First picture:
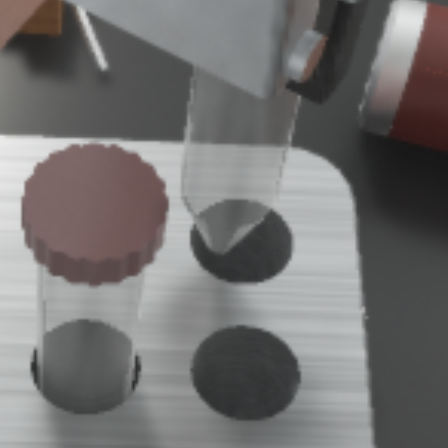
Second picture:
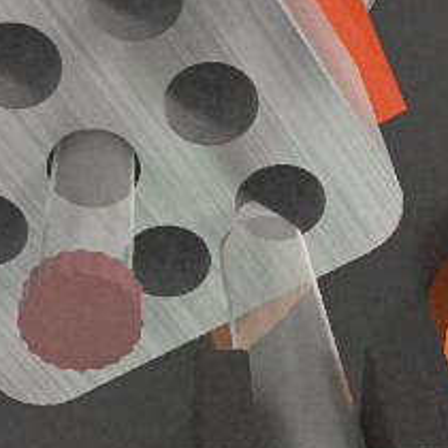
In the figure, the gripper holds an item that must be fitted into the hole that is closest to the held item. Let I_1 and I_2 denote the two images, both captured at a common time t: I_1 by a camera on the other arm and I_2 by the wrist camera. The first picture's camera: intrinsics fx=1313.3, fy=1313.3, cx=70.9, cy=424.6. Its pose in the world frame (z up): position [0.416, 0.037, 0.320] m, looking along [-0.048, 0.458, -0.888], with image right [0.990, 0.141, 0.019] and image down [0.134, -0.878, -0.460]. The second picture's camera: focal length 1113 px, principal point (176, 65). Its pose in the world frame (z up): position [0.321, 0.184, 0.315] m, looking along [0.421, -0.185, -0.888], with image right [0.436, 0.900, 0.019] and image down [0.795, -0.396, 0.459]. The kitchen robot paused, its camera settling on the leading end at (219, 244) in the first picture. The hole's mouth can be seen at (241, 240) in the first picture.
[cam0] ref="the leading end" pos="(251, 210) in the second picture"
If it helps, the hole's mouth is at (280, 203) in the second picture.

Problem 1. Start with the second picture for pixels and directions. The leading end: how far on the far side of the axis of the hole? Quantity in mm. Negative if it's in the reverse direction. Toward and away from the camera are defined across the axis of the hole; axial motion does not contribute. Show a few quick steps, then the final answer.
The second picture: leading end at (251, 210), hole at (280, 203)
The first picture: leading end at (219, 244), hole at (241, 240)
Let g be the gap along the axis, d the offset away from the second picture's camera, and s the offset to the right in the second picture
s ≈ -4.9 mm
In the second picture it looks 0.3 mm out along the axis: 0.57 g + 0.82 d + 0.02 s = 0.3
In the first picture it looks -1.2 mm out along the axis: 0.59 g - 0.15 d + 0.79 s = -1.2
Solving: g = 4.0 mm, d = -2.3 mm
So: -2.3

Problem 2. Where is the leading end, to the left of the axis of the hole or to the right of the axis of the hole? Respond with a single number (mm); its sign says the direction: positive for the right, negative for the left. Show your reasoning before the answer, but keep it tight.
Leading end at (251, 210), hole at (280, 203)
Gap along the axis ≈ 4.0 mm
Pushed straight in, it lands at (250, 196)
Its miss has a component of 28.6 px to the left
Scale that way ≈ 5.87 px/mm
Offset = 28.6 / 5.87 = 4.9 mm
So: -4.9

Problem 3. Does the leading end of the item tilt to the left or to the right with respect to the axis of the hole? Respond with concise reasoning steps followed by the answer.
Leading end at (251, 210)
50 mm back along its center line: (302, 423)
If it were straight, that would be at (283, 435)
The difference has a component of 20.4 px to the right
At about 7.9 px/mm, that's 20.4 / 7.9 = 2.6 mm
Its rear end leans asin(2.6 / 50) = 3° that way, so its leading end points to the left
So: left
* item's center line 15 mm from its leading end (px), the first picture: (231, 175)
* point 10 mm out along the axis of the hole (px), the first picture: (250, 200)
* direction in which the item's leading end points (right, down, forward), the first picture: [-0.01, 0.51, 0.86]
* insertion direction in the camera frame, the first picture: [-0.02, 0.46, 0.89]
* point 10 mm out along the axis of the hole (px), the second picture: (286, 238)
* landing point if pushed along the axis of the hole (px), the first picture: (216, 259)
